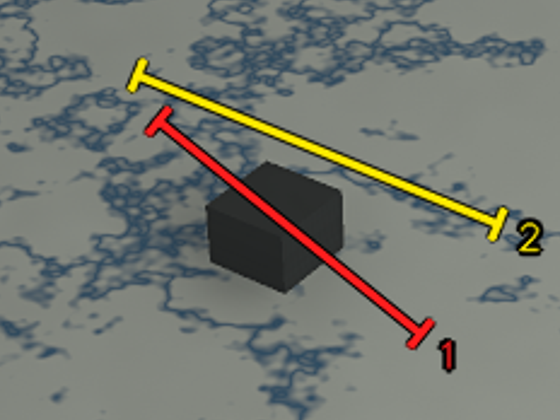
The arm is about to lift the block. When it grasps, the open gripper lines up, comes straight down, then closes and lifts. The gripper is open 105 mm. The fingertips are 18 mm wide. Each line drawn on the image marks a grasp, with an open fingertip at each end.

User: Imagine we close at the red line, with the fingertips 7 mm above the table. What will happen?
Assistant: It's held firmly, and lifts cleanly.
